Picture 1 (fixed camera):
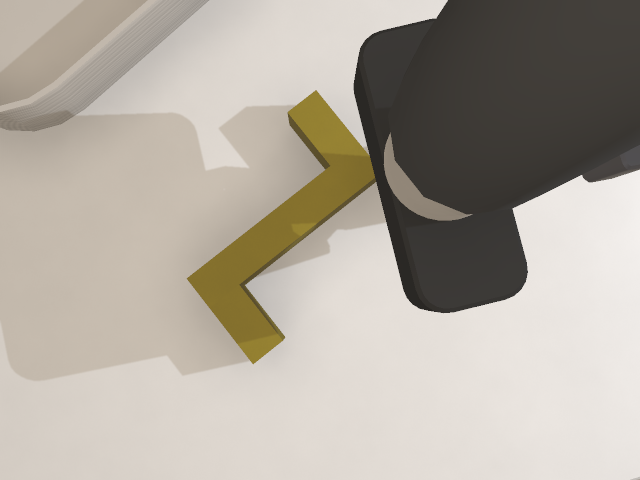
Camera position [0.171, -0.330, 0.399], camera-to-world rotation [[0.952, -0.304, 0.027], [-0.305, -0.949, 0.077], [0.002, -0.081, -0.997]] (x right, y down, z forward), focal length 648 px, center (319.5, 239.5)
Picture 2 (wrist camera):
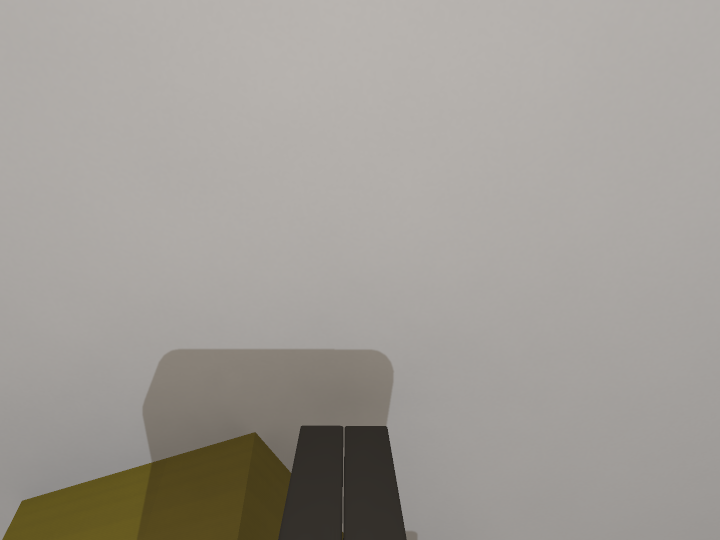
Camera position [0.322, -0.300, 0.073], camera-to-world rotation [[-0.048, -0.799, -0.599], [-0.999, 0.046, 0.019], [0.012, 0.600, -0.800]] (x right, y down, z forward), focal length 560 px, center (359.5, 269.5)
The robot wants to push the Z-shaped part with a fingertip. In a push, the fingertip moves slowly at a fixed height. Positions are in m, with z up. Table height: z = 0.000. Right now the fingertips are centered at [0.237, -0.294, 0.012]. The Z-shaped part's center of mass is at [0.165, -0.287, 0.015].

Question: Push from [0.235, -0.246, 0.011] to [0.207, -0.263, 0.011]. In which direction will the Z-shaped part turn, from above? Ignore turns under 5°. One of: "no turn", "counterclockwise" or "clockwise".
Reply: no turn
